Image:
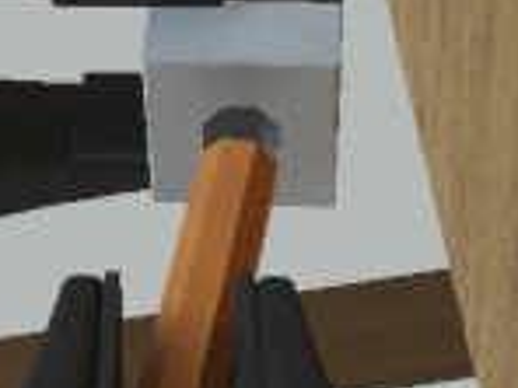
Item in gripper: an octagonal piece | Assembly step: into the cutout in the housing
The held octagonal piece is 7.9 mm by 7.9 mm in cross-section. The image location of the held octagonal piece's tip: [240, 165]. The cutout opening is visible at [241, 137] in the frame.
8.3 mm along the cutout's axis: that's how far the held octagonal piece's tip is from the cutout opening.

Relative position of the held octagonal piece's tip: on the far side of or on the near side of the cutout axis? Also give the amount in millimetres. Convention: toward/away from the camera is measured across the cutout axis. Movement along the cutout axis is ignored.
near side, 3.4 mm
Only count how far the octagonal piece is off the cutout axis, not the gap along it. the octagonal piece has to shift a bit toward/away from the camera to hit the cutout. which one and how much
away, 3.4 mm
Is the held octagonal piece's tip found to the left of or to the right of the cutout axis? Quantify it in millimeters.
right, 0.2 mm
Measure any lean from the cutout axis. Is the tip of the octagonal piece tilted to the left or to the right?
The tip is tilted to the right.
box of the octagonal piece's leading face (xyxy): [208, 139, 272, 190]
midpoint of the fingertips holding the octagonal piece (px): [178, 334]
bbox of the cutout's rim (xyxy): [202, 107, 279, 166]
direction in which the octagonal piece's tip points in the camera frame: [0.16, -0.73, 0.67]
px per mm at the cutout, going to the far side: 7.0
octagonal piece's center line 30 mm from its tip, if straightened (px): [216, 384]
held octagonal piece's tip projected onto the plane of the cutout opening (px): [245, 113]
